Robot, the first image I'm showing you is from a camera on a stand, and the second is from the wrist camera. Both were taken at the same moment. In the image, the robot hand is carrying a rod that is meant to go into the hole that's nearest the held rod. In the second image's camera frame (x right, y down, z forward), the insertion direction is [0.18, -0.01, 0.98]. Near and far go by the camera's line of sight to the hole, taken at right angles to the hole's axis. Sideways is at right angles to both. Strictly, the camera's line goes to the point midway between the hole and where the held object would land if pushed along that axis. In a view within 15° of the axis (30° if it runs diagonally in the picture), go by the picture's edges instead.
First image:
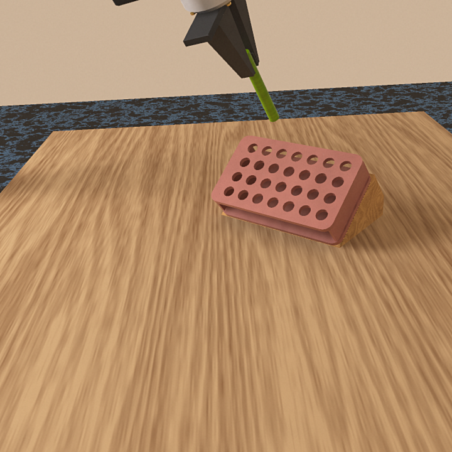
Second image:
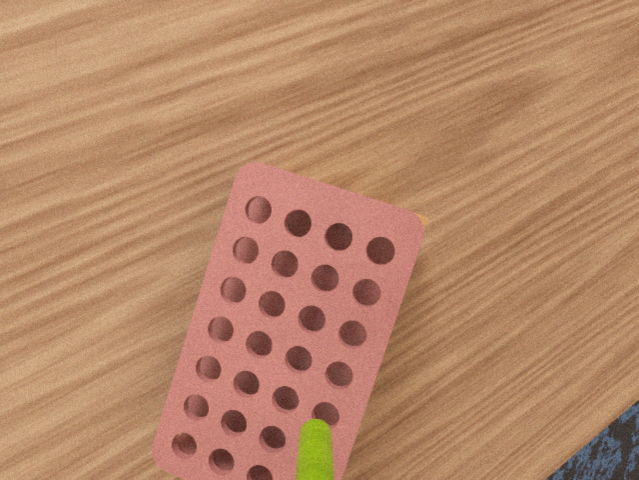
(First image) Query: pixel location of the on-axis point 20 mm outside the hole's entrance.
(290, 145)

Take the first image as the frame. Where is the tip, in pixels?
(274, 118)

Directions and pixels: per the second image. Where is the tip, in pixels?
(315, 435)

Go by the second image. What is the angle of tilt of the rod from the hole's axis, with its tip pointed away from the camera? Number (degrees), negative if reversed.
5

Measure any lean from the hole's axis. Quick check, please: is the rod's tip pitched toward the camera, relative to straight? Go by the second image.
No

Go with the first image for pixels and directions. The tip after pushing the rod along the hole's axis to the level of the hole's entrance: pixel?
(296, 155)

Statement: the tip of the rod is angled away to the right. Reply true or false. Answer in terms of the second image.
false

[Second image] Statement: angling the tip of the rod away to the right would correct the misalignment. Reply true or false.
true

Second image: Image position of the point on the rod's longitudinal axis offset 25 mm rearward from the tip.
(314, 473)

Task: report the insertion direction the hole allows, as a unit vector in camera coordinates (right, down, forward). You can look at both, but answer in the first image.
[0.43, 0.48, 0.76]

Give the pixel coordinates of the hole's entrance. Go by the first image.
(296, 156)

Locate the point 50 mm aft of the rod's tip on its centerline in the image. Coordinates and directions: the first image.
(255, 78)

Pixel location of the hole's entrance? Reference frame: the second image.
(338, 375)

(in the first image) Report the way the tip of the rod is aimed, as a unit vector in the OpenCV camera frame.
[0.40, 0.63, 0.67]

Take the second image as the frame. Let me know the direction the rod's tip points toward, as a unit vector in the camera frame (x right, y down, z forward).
[0.00, 0.00, 1.00]

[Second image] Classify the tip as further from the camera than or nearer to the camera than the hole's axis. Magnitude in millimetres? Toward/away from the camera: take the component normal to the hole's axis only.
Nearer, 1 mm

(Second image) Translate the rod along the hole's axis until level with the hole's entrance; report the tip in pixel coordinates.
(342, 375)

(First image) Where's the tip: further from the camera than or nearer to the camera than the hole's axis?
Further

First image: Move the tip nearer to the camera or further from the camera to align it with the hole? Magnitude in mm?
Nearer, 1 mm
